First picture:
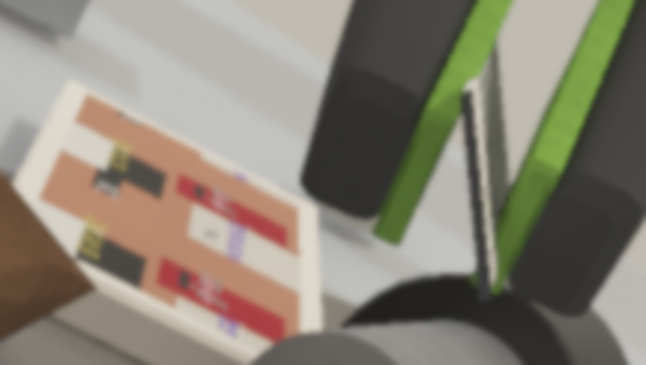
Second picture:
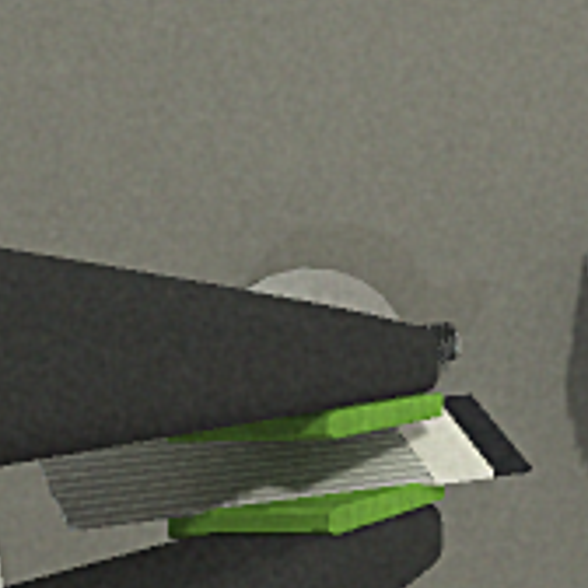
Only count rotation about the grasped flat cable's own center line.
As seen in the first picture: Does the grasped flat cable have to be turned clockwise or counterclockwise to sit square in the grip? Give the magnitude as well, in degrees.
clockwise, 30°

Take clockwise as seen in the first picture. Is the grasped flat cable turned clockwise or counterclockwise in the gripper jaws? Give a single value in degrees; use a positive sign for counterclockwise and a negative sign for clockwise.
30

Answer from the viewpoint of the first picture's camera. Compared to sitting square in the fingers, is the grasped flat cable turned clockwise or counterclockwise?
counterclockwise

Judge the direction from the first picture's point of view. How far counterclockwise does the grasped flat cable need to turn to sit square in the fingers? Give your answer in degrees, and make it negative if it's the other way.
-30
